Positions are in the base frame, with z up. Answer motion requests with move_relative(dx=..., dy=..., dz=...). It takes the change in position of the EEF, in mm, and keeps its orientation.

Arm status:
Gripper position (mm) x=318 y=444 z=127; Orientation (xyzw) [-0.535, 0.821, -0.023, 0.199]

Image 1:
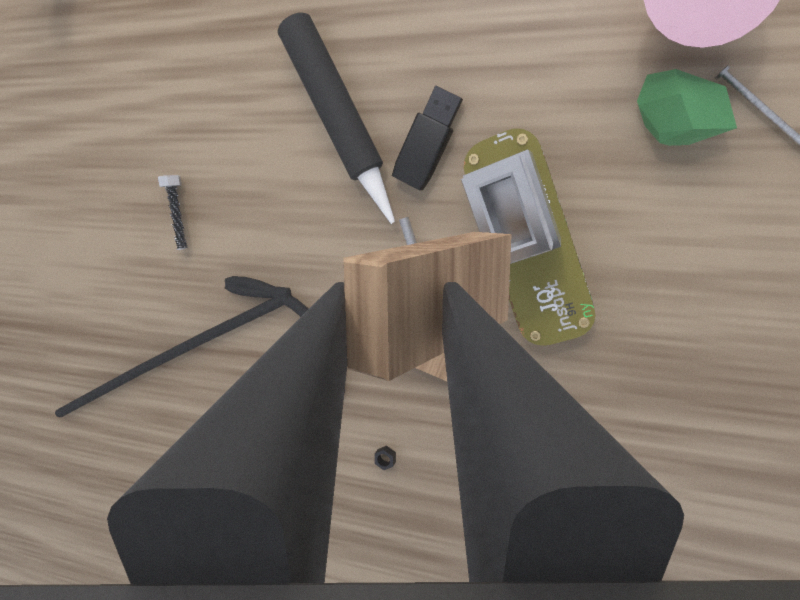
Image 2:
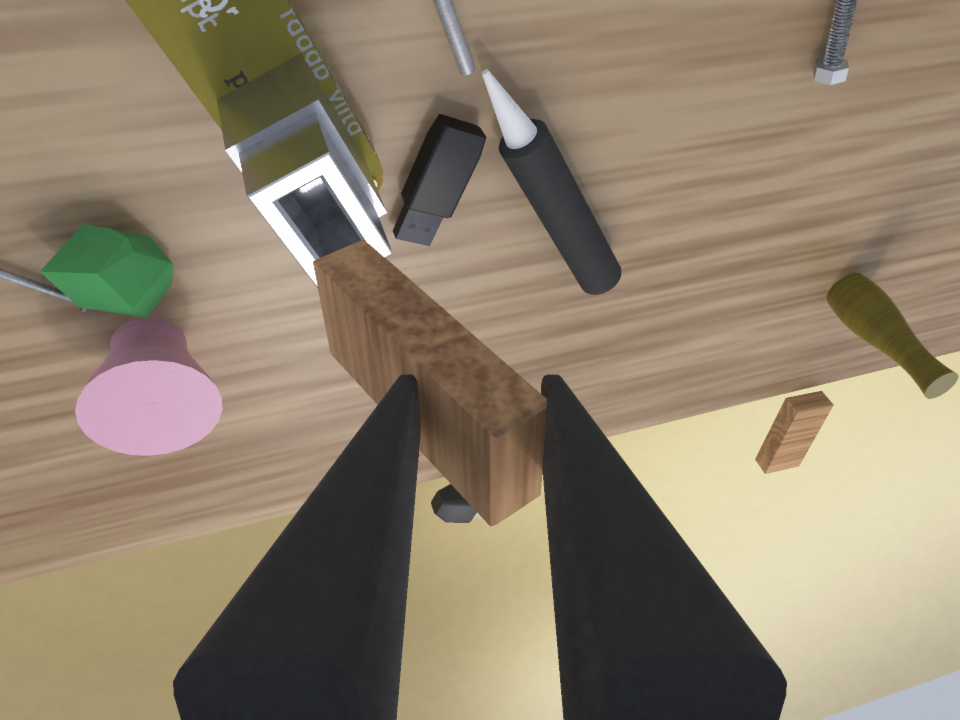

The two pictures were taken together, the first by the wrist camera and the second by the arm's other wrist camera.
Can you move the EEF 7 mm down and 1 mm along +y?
move_relative(dx=0, dy=1, dz=-7)
